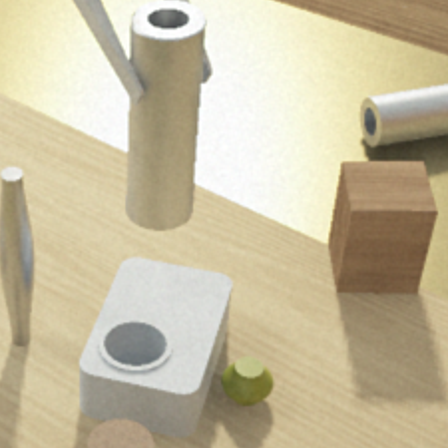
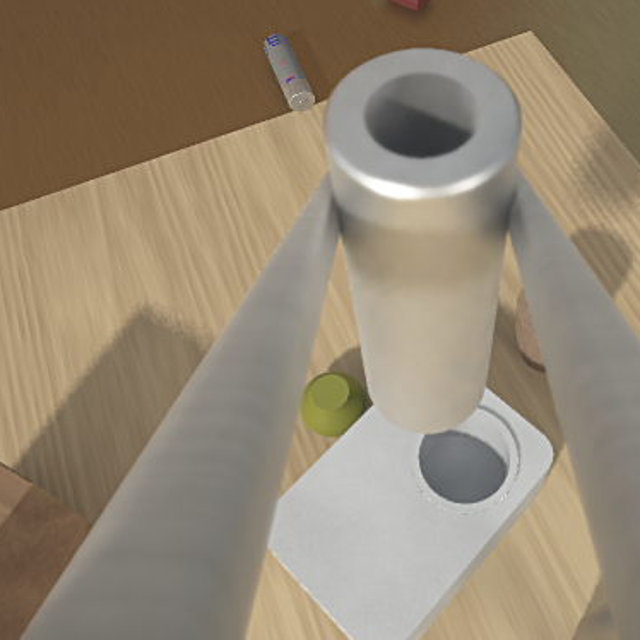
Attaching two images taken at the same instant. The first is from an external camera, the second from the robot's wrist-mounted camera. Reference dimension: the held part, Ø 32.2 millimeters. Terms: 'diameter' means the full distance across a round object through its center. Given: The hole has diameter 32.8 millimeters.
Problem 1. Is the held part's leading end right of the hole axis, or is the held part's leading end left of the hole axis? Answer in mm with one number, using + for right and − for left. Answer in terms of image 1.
9
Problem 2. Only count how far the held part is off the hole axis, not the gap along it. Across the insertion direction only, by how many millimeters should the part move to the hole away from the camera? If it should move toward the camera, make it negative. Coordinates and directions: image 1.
-10 mm
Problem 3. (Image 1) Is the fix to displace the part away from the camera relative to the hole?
No
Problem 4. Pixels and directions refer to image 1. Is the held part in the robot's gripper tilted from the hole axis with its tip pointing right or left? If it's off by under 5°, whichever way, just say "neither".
neither
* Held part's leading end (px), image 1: (159, 209)
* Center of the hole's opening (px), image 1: (135, 343)
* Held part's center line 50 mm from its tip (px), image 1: (163, 122)
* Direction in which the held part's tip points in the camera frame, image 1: [0.05, 0.72, 0.70]
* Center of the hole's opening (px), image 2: (464, 457)
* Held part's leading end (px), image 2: (426, 375)
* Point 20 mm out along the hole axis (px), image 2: (466, 437)
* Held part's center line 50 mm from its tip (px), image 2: (424, 280)
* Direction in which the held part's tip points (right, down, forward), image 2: [0.02, 0.57, 0.82]
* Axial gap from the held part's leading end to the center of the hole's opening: 81 mm
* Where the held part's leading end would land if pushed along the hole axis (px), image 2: (428, 469)
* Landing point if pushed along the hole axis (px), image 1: (153, 330)
